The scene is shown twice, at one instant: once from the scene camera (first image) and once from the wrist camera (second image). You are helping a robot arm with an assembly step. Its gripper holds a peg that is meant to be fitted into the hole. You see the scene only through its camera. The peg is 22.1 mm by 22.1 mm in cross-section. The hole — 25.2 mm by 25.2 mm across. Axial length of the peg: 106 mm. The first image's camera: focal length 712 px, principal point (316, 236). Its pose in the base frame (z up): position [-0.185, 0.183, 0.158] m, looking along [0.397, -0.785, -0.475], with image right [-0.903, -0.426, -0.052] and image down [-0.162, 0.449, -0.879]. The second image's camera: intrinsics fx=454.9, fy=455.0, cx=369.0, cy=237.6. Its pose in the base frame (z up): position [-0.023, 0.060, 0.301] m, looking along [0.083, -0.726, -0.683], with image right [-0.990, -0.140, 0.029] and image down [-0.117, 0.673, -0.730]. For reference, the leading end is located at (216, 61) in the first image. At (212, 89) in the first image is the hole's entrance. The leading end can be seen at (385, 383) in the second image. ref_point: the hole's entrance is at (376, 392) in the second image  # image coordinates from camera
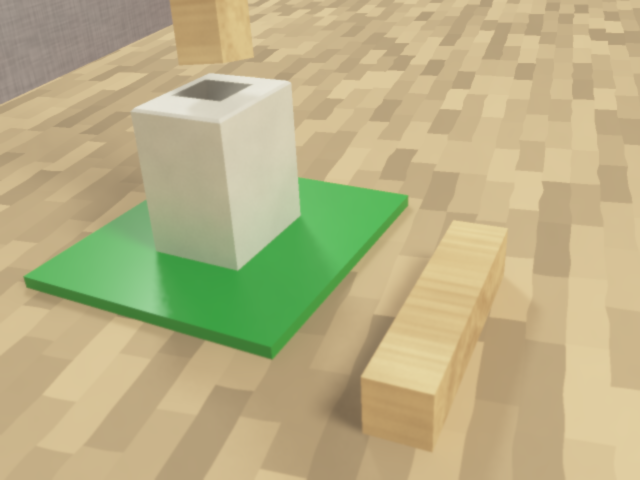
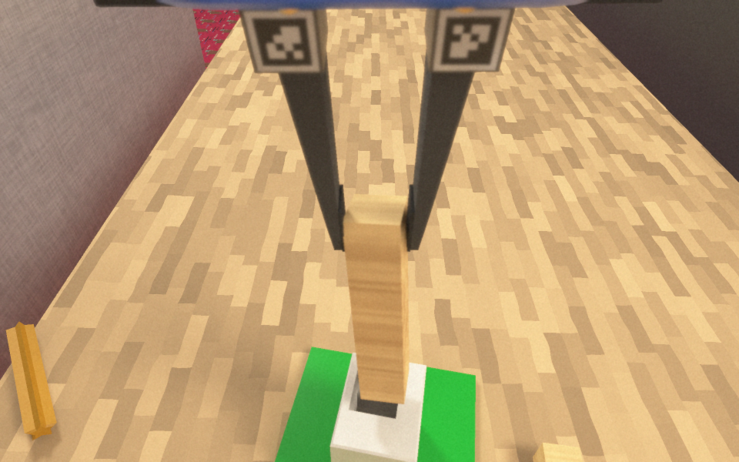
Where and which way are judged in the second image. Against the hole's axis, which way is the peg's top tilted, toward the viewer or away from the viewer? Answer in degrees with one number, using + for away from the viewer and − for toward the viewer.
8.5
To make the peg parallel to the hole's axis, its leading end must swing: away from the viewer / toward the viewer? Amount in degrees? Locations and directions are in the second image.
away, 8.5 deg
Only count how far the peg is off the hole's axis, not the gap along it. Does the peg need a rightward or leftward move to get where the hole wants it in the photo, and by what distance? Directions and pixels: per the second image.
Leftward, 4.7 mm
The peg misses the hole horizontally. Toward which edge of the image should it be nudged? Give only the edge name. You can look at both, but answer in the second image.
left
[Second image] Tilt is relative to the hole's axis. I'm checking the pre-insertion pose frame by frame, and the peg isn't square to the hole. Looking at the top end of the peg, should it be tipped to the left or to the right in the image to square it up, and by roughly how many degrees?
To the right, about 5.8°
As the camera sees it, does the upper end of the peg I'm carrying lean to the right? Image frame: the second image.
No
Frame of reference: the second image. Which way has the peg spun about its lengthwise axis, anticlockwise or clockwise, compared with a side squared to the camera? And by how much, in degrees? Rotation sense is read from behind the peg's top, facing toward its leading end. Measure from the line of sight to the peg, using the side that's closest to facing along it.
clockwise, 11.6 deg
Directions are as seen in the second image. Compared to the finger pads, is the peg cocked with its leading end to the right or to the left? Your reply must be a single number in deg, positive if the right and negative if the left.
2.8
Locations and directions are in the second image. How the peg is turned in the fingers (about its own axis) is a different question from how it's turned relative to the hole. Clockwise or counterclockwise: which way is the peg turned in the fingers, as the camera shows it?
clockwise
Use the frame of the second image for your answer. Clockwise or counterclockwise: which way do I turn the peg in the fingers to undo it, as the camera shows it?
counterclockwise
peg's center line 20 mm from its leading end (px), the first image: (210, 10)
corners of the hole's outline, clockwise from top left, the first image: (170, 95), (205, 79), (253, 84), (220, 101)
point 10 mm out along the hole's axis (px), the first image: (209, 66)
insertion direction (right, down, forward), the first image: [0.05, 0.88, 0.47]
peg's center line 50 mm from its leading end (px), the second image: (381, 313)
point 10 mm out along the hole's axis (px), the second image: (376, 382)
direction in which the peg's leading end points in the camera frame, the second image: [0.06, 0.83, 0.56]
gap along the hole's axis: 12.8 mm
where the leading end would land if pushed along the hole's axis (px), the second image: (384, 395)
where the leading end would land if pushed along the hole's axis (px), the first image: (220, 91)
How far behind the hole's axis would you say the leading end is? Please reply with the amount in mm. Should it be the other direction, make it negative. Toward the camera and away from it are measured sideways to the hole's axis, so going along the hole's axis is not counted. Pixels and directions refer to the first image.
-3.7
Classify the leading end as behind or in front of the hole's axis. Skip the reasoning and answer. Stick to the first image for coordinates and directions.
in front
